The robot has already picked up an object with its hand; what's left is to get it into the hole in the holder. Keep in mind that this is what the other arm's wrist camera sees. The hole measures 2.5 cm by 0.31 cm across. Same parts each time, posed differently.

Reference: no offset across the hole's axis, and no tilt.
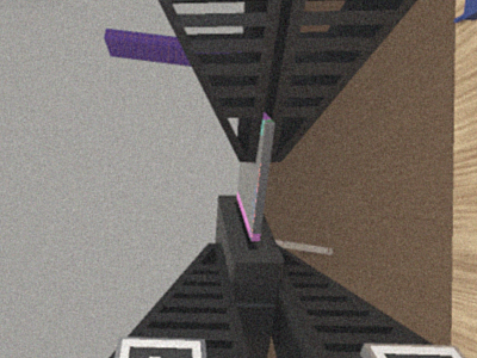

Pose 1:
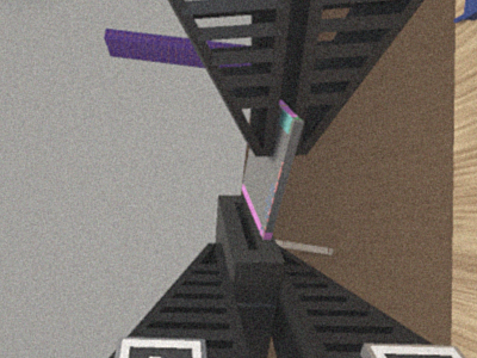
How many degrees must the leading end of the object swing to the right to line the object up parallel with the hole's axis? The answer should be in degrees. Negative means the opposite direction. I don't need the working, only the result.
5
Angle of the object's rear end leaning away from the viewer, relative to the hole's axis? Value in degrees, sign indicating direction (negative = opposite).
-3
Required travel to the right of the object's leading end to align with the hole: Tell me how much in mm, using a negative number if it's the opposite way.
-1.9
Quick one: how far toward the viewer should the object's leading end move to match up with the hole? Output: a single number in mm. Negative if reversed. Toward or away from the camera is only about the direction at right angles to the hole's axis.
-1.4
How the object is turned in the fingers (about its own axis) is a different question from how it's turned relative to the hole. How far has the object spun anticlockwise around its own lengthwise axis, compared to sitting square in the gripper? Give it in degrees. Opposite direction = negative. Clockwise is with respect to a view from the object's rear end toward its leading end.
3
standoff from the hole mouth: 5.3 mm

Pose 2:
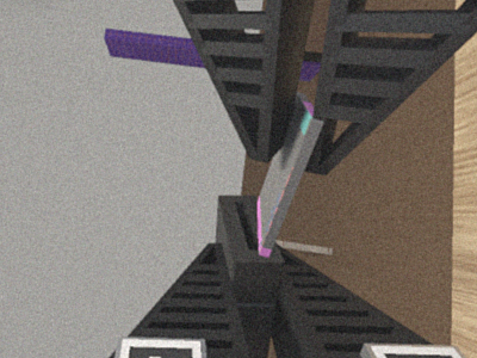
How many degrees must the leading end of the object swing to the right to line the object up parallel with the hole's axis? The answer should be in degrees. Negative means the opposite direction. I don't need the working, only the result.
11
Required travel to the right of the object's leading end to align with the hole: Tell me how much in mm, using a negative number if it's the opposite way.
-4.2
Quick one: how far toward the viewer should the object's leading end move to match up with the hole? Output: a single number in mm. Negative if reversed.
-12.0
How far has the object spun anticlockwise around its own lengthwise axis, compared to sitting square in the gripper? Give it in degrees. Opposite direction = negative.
21
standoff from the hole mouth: 7.5 mm

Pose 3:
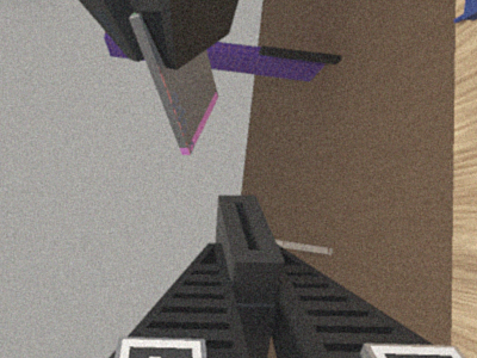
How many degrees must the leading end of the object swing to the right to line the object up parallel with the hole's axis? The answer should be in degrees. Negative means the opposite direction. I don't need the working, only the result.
-15
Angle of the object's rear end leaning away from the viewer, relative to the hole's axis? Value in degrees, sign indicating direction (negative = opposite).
-18
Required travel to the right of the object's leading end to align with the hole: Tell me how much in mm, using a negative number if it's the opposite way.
13.6
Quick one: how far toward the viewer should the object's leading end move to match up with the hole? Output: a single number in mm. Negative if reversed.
-5.2
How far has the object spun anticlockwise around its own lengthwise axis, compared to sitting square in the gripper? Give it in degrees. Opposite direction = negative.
29
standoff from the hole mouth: 31.4 mm

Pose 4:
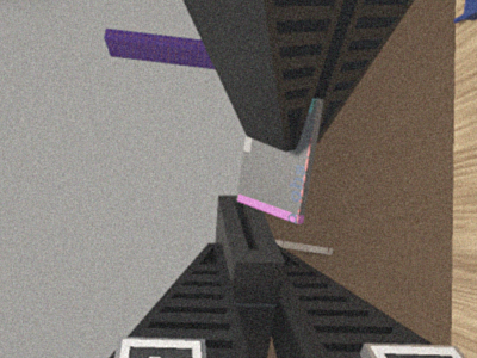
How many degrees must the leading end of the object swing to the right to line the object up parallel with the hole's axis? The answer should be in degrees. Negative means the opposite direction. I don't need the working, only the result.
1
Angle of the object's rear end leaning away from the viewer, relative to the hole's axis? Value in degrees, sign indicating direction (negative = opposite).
17
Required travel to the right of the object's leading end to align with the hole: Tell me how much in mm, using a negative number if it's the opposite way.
-5.2
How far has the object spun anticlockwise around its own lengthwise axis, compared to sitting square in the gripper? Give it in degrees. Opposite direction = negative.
-2
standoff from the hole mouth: 4.3 mm

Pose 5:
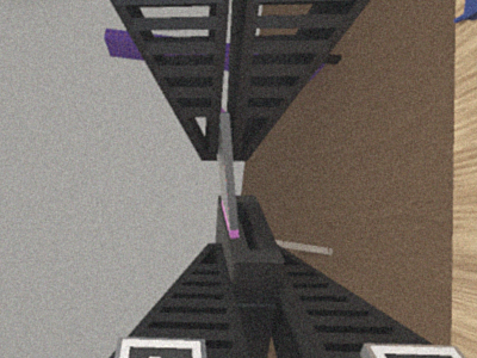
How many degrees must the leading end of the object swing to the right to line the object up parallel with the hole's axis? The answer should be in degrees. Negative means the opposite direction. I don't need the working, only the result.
-9
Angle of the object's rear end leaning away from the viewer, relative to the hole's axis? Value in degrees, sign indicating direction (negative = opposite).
8
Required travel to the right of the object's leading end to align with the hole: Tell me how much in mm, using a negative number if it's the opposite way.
4.8
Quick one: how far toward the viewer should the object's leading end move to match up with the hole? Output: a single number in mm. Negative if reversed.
-2.3
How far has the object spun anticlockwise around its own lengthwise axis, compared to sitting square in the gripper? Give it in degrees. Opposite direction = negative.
-1
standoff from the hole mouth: 2.1 mm

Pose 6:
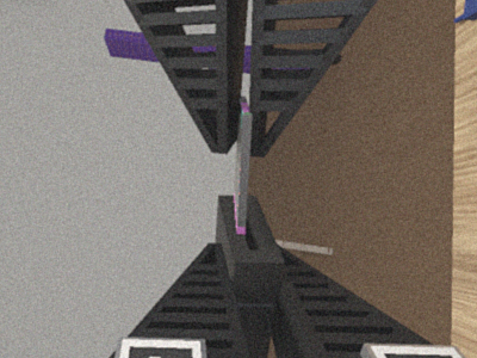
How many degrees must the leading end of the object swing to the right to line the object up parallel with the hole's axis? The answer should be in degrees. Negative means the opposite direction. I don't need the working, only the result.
-2
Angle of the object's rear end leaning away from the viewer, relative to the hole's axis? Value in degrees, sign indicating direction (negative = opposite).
2
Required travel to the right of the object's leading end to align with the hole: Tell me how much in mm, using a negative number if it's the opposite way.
2.4
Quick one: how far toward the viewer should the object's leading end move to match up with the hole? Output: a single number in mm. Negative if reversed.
0.7
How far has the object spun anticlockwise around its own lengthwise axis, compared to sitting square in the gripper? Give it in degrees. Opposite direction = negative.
13
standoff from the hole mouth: 3.0 mm

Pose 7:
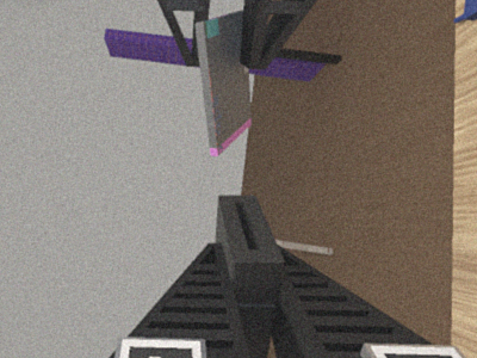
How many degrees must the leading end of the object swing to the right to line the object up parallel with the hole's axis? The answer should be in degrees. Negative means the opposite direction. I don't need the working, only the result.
-9
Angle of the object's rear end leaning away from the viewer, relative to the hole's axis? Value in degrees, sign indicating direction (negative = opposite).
-3
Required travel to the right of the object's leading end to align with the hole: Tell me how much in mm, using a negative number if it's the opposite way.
5.8
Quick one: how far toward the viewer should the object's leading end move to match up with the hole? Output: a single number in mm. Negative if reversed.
4.6
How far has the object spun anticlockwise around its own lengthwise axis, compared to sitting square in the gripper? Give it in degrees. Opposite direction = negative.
-31
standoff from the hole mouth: 24.4 mm
